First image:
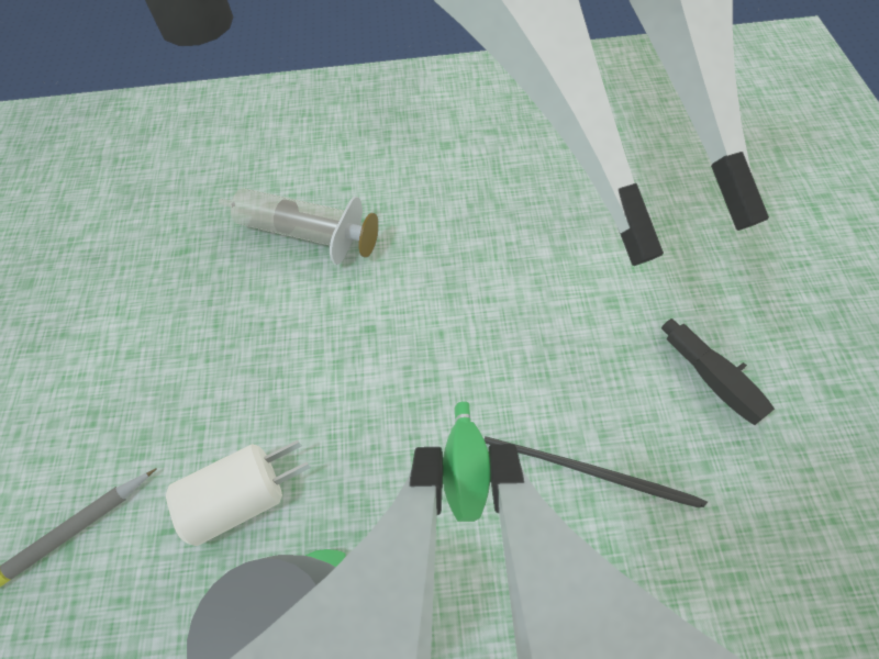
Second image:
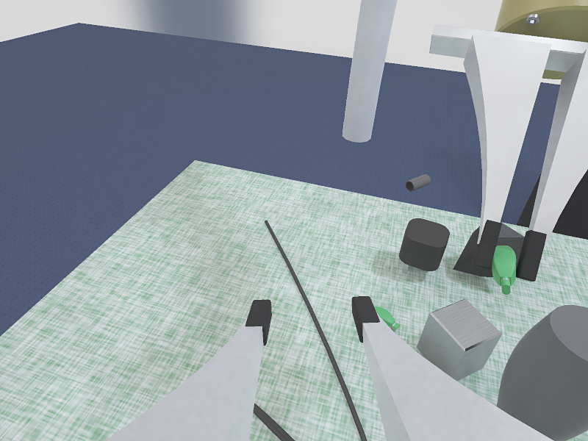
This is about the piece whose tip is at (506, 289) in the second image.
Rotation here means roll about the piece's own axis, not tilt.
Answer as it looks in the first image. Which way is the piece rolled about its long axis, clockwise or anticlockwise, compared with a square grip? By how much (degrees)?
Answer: 18 deg clockwise

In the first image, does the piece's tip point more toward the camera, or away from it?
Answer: Away

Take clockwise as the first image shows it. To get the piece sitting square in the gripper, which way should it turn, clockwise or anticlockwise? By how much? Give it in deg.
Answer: 18 deg anticlockwise

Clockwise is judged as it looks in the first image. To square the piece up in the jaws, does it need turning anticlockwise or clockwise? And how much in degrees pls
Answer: 18 deg anticlockwise

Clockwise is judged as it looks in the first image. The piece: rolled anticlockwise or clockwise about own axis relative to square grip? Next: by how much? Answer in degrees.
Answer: 18 deg clockwise
